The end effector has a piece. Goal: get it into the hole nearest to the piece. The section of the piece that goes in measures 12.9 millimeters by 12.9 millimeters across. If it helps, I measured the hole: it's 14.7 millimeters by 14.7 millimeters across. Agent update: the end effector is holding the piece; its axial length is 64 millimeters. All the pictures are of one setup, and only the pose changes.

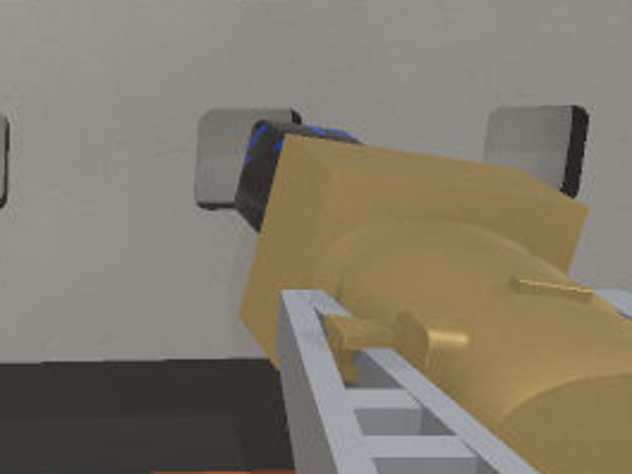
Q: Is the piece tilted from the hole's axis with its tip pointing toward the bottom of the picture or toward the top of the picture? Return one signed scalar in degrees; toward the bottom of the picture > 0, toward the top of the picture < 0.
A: -2
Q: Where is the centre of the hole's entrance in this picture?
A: (247, 159)
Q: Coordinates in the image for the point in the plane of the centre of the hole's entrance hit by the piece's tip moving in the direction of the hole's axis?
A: (255, 146)

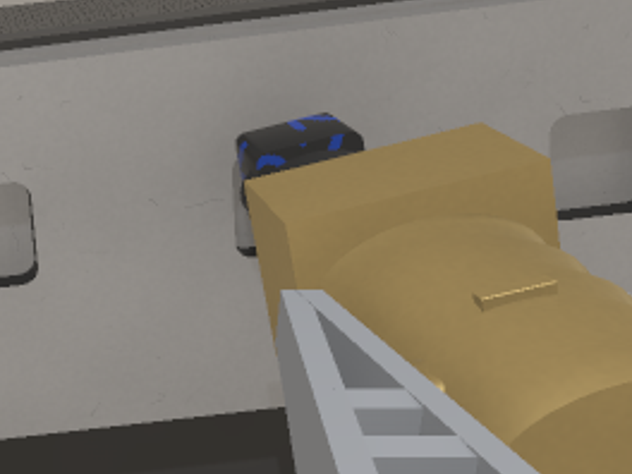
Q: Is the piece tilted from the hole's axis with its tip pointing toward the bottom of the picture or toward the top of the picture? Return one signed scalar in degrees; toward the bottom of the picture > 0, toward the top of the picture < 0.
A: -1
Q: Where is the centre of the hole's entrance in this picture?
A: (289, 201)
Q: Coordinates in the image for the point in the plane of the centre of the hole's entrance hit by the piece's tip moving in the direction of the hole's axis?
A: (285, 164)

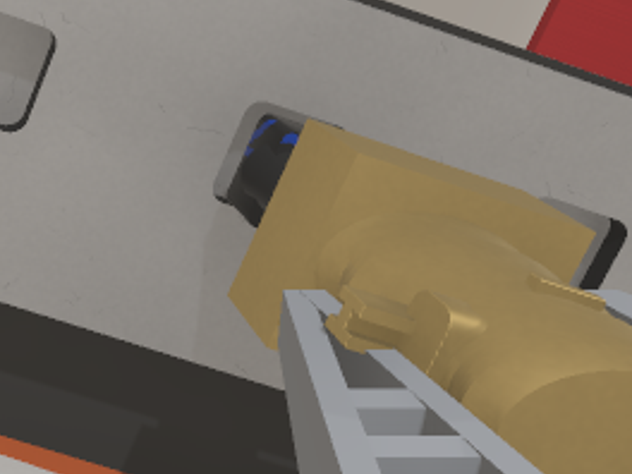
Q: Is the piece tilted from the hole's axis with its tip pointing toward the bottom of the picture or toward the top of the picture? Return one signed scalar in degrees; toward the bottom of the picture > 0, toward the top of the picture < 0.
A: 0
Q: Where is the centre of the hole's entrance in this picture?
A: (280, 164)
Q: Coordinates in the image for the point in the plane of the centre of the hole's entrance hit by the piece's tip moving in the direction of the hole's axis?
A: (279, 163)
